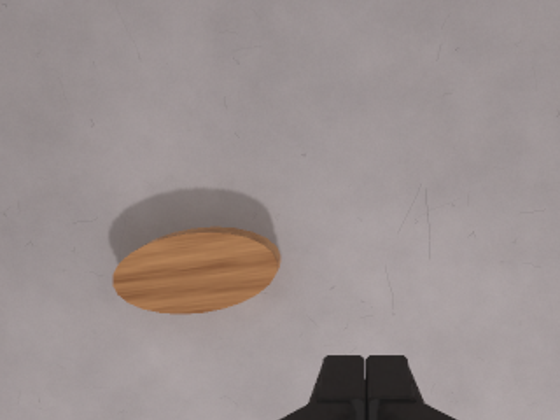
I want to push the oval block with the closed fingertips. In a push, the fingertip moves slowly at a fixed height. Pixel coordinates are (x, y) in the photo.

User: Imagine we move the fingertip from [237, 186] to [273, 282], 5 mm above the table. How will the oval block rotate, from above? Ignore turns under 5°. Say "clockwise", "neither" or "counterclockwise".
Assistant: clockwise
